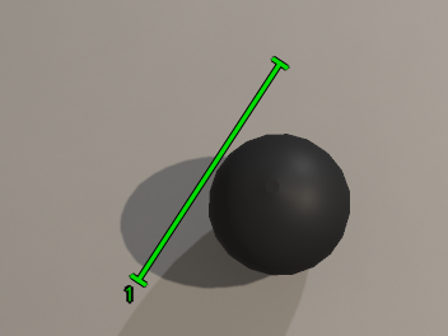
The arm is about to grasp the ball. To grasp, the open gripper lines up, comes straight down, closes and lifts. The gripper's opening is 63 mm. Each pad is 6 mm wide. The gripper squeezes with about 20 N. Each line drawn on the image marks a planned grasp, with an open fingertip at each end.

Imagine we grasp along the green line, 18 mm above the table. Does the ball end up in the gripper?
No
